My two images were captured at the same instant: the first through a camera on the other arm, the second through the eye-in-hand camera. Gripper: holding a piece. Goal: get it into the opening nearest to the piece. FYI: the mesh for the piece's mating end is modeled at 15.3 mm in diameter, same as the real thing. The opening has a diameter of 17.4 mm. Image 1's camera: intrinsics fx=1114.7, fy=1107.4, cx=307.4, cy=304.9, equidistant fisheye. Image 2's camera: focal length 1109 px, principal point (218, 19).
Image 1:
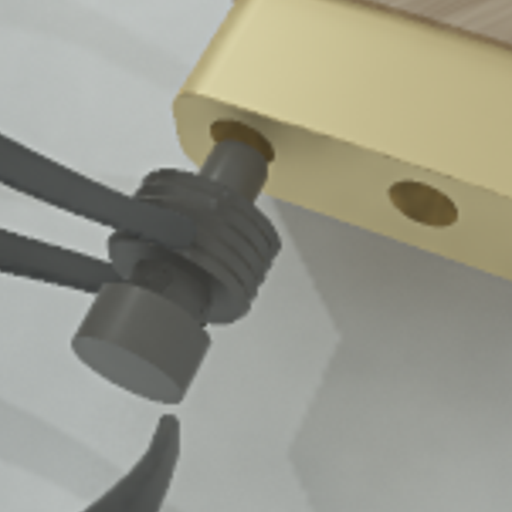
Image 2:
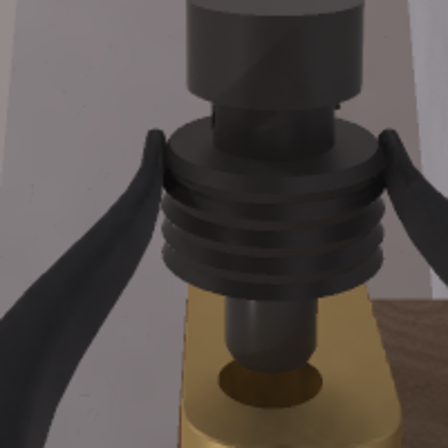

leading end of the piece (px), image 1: (242, 157)
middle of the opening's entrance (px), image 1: (241, 142)
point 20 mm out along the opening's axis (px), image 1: (205, 207)
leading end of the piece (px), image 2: (270, 352)
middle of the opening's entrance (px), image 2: (270, 379)
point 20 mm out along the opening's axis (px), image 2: (271, 268)
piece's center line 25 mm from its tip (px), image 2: (272, 212)
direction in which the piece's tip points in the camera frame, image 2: [0.00, 0.98, 0.22]
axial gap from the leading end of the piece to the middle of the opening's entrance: 4 mm
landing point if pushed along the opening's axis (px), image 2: (270, 373)
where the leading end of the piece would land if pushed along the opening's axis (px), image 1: (249, 145)
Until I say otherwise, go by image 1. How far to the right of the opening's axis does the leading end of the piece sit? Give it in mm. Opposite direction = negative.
2
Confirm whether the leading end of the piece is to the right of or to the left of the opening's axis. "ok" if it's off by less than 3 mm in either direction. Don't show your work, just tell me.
ok
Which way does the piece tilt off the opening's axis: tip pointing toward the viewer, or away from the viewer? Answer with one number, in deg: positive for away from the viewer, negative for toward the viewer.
0
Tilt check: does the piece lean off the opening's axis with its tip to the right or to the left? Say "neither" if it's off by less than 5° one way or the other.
neither
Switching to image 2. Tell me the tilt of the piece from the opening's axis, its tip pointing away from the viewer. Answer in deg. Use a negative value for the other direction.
0
